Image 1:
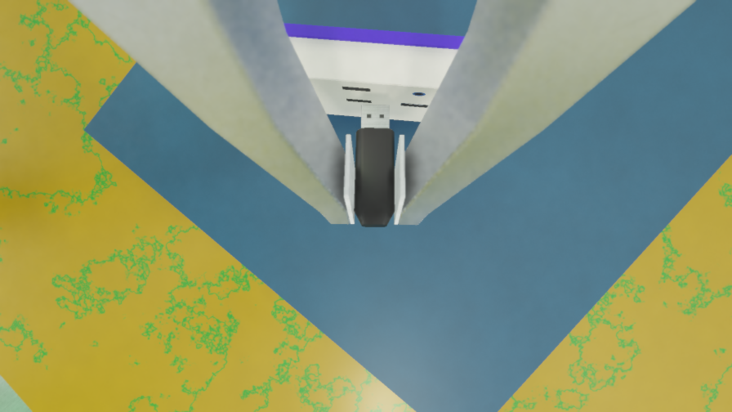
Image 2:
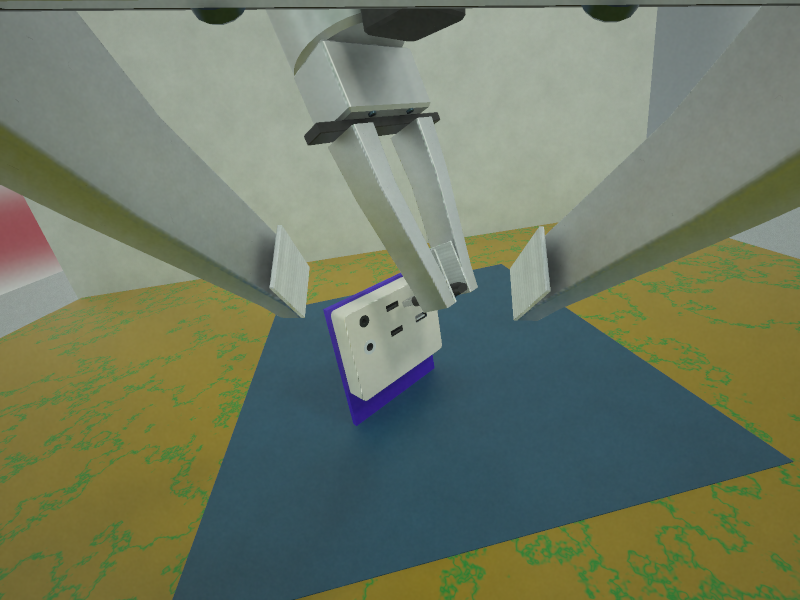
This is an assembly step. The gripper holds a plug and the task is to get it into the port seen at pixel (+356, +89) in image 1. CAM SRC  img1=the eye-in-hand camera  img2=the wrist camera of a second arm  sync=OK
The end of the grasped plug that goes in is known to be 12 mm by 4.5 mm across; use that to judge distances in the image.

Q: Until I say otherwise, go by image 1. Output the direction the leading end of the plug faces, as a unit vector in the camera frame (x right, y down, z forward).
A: [0.02, -0.96, 0.29]

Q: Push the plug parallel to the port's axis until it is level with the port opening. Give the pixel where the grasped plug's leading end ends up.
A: [377, 89]

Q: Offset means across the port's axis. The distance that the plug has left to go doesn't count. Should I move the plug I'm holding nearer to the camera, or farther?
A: I should move it farther.

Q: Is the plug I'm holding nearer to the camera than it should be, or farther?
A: It's nearer than it should be.

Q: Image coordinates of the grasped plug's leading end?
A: [375, 107]

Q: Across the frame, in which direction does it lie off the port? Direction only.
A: right

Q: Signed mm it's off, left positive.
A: -9.0 mm

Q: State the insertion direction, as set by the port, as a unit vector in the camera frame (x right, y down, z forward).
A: [0.09, -1.00, -0.04]

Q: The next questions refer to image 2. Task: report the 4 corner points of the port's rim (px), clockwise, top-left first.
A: [385, 306], [397, 300], [398, 305], [386, 312]

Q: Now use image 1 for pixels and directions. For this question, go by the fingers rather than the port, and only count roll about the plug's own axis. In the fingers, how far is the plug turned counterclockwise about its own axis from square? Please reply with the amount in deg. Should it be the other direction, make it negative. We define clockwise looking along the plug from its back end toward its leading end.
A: 0

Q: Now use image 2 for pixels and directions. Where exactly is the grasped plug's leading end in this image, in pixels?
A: [407, 301]

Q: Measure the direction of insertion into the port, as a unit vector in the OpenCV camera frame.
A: [-0.69, -0.18, 0.70]

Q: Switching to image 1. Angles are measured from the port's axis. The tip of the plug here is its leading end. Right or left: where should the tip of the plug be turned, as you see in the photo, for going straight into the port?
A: right

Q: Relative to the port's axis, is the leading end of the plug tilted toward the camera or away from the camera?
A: Away

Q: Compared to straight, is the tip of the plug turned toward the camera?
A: No

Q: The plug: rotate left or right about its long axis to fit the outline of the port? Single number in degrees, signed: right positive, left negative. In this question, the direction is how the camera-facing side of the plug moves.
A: 0

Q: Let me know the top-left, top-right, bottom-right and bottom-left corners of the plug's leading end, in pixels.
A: [361, 104], [389, 104], [388, 110], [361, 110]

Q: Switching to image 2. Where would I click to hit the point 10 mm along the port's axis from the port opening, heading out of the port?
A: [401, 308]

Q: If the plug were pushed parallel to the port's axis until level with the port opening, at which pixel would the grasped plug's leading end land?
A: [400, 299]

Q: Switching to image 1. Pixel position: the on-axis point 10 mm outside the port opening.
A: [354, 111]

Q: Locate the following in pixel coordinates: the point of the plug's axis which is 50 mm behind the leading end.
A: [374, 218]

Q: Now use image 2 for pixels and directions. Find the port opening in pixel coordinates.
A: [392, 306]

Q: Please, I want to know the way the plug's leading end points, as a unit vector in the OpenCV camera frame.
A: [-0.65, 0.17, 0.74]

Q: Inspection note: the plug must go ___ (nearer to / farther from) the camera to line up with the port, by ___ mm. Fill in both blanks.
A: Nearer to, 6.9 mm

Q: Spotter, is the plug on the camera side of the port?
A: No
